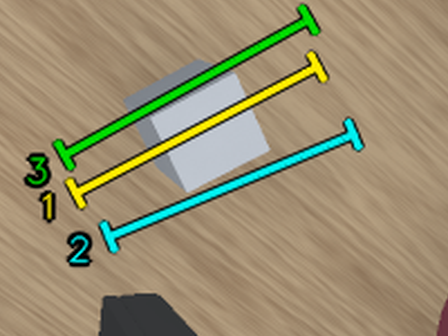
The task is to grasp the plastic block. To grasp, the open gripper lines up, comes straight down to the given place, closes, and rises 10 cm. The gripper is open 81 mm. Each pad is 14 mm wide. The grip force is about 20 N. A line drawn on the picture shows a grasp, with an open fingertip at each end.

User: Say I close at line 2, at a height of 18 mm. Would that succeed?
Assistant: No
